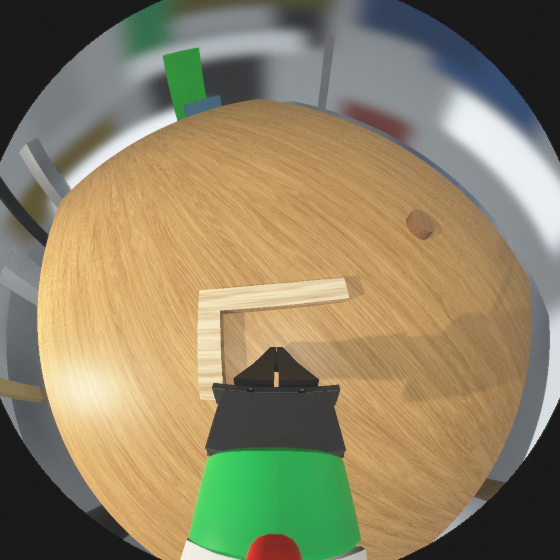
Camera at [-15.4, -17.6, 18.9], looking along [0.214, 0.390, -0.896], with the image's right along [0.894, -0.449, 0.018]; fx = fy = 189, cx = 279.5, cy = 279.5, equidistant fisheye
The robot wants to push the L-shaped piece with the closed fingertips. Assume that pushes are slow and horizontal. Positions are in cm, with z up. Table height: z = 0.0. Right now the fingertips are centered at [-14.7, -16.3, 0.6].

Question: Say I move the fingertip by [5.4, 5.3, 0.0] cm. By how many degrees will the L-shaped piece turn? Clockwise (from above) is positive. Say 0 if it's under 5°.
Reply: -16
